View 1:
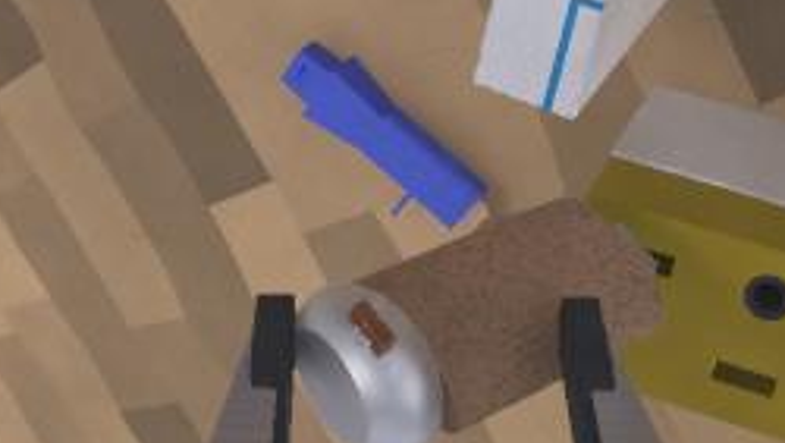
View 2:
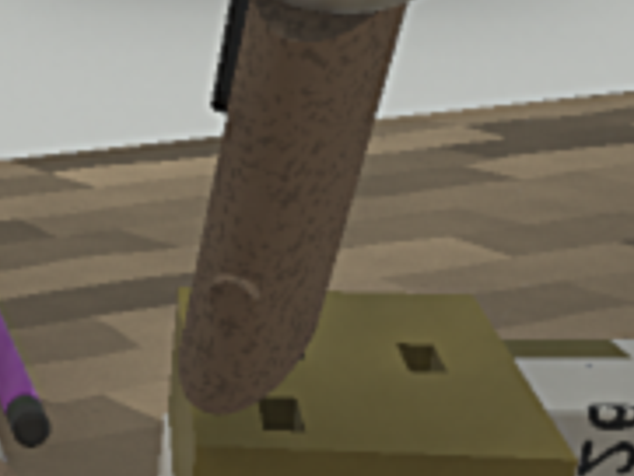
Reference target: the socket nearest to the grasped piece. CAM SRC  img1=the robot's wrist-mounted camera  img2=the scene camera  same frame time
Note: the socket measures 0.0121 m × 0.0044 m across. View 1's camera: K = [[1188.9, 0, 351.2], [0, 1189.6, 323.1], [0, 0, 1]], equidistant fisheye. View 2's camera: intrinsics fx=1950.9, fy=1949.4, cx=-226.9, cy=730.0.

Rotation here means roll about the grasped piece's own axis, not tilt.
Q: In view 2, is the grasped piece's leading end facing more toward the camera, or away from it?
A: Away

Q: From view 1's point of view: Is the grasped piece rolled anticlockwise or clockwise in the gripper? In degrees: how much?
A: Clockwise, 19°

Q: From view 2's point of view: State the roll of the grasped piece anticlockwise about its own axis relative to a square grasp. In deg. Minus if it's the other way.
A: -19
